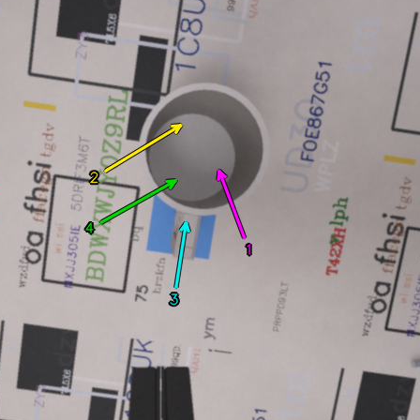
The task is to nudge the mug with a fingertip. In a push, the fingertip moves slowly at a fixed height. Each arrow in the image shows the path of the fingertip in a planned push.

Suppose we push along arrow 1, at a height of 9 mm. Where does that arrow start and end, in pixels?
From [244, 237] to [219, 171]

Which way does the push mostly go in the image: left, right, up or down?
up

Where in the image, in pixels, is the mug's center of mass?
[194, 165]

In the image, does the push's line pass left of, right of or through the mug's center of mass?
Right of it

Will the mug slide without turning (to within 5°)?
No
